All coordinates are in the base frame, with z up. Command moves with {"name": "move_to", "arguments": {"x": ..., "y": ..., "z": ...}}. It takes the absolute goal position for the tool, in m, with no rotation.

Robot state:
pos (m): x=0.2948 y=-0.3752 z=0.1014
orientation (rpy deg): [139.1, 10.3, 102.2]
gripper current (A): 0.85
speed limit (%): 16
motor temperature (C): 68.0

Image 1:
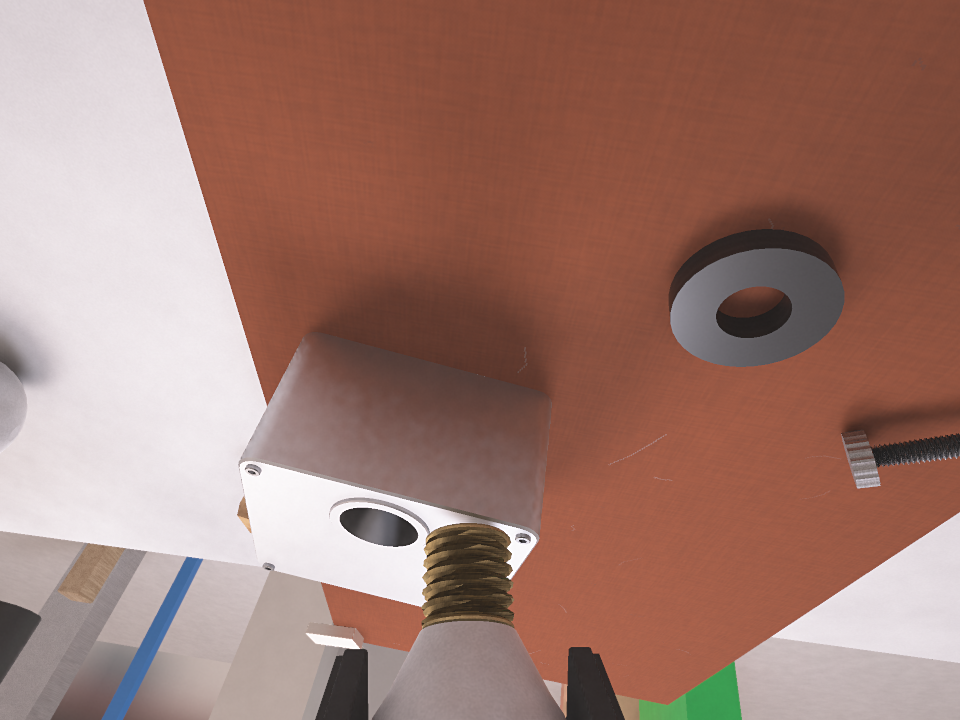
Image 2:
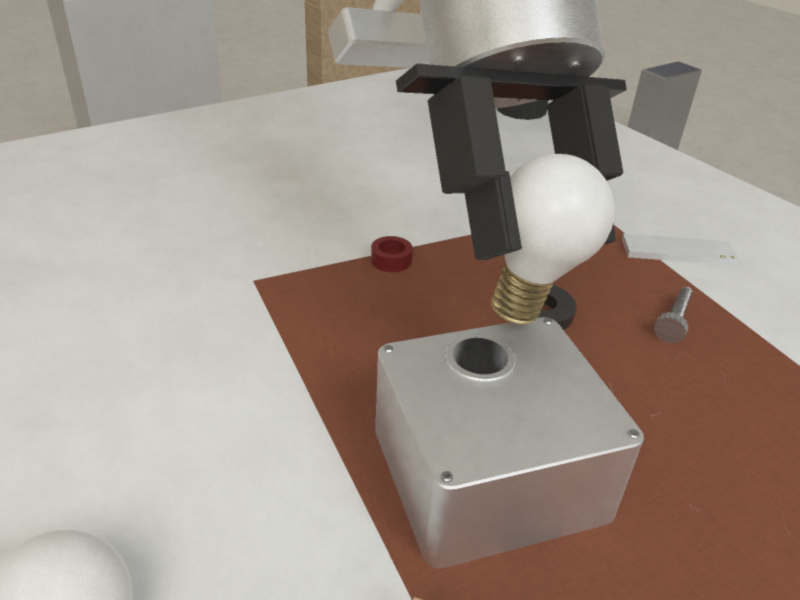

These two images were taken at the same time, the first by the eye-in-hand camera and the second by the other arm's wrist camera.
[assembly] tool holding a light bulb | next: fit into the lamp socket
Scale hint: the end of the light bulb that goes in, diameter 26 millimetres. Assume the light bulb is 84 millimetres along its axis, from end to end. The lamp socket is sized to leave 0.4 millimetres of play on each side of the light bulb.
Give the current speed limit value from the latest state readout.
16%
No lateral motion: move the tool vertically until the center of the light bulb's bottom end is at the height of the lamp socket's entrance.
{"name": "move_to", "arguments": {"x": 0.2948, "y": -0.3752, "z": 0.0952}}
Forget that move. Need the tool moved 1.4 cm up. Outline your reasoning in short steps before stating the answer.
Now at x=0.2948 y=-0.3752 z=0.1014
Move by x=0.0000 y=0.0000 z=0.0140
x: 0.2948 + 0.0000 = 0.2948
y: -0.3752 + 0.0000 = -0.3752
z: 0.1014 + 0.0140 = 0.1154
=> {"name": "move_to", "arguments": {"x": 0.2948, "y": -0.3752, "z": 0.1154}}
